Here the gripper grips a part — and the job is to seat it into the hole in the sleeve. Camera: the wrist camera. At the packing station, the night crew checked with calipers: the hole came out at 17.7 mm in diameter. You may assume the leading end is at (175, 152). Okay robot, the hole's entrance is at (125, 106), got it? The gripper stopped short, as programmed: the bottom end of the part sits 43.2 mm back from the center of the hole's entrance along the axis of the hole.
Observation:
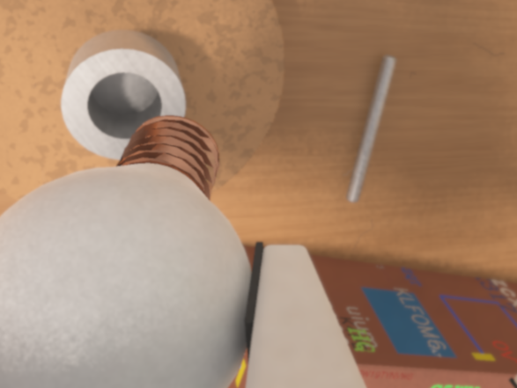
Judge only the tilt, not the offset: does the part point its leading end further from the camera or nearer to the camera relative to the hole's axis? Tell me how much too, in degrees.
6° nearer
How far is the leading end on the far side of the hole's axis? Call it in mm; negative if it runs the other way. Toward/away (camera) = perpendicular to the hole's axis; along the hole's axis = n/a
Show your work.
Leading end at (175, 152), hole at (125, 106)
Gap along the axis ≈ 43.2 mm
Pushed straight in, it lands at (162, 80)
Its miss has a component of 23.6 px nearer to the camera
Scale that way ≈ 3.82 px/mm
Offset = 23.6 / 3.82 = 6.2 mm
Answer: -6.2
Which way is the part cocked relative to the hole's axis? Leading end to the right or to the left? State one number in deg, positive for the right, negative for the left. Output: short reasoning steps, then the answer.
Leading end at (175, 152)
30 mm back along its center line: (131, 262)
If it were straight, that would be at (191, 240)
The difference has a component of 61.3 px to the left
At about 7.31 px/mm, that's 61.3 / 7.31 = 8.4 mm
Its tail end leans asin(8.4 / 30) = 16° that way, so its leading end points to the right
Answer: 16
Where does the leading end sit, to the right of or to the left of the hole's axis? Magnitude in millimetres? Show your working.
Leading end at (175, 152), hole at (125, 106)
Gap along the axis ≈ 43.2 mm
Pushed straight in, it lands at (162, 80)
Its miss has a component of 39.6 px to the right
Scale that way ≈ 4.2 px/mm
Offset = 39.6 / 4.2 = 9.4 mm
Answer: 9.4 mm right
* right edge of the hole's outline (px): (161, 103)
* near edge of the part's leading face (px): (172, 116)
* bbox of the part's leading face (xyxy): [133, 116, 217, 187]
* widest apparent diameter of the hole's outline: 75 px
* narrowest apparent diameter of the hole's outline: 66 px
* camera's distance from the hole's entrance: 15.8 cm
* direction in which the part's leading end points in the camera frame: [0.00, -0.49, 0.87]
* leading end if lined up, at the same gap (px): (125, 187)
